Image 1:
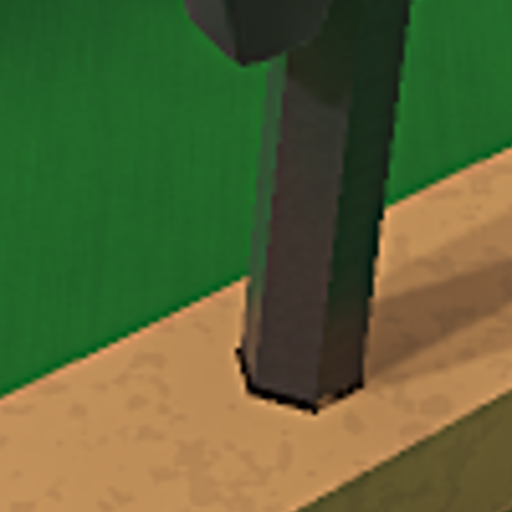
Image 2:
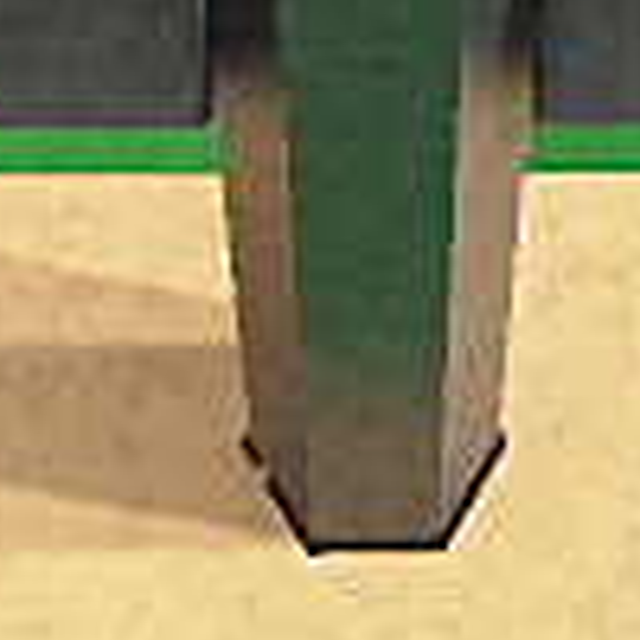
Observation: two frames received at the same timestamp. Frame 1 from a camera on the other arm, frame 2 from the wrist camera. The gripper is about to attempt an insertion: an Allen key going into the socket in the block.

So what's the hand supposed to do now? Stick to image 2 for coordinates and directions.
It's lined up and straight, so push it straight in.
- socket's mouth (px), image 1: (300, 367)
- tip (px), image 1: (300, 366)
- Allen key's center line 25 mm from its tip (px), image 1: (334, 65)
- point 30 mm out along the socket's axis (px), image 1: (342, 0)
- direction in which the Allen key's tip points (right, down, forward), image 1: [-0.09, 0.80, 0.60]
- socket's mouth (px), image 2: (374, 443)
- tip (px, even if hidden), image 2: (374, 441)
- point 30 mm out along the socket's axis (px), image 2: (371, 73)
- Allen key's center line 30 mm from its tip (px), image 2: (371, 70)
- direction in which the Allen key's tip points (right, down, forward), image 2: [0.02, 0.31, 0.95]
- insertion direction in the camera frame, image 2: [0.02, 0.31, 0.95]
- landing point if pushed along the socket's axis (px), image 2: (374, 443)
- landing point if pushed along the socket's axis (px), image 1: (300, 367)
